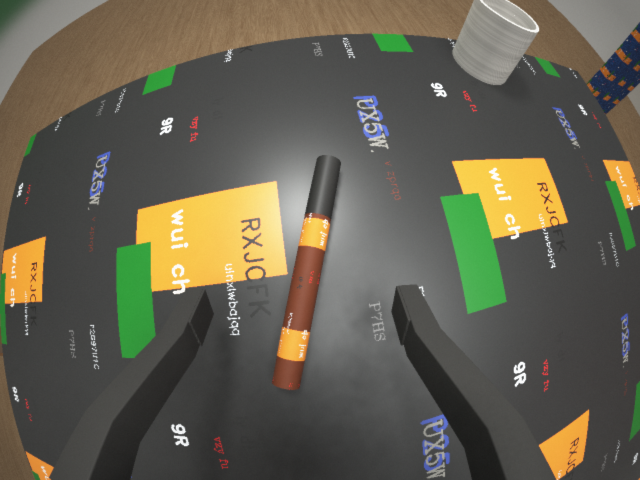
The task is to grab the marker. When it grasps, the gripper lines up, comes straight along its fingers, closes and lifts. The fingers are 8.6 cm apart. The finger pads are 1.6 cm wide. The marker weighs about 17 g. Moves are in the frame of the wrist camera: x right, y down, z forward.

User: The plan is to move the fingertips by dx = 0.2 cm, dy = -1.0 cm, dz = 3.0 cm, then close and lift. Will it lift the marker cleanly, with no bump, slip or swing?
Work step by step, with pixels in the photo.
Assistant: Open fingertips: [231, 273] and [383, 269]
Their height above the table: 1.3 cm
Way in: clear.
The fingers overlap it by 1.2 cm from their tips.
Width at the pads: 1.6 cm
Once gripped, the pads press on it about 15° from head-on.
Weight: about 17 g
Center of mass: [308, 266]
The pads can hold that.
Answer: Yes

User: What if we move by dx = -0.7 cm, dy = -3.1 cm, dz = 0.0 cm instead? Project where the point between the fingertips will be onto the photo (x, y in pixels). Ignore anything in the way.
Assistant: [282, 233]

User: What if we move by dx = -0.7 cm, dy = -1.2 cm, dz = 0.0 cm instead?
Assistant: [283, 276]

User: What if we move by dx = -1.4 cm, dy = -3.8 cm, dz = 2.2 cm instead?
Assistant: [275, 220]

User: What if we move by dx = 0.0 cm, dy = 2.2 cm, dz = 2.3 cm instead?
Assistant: [303, 331]
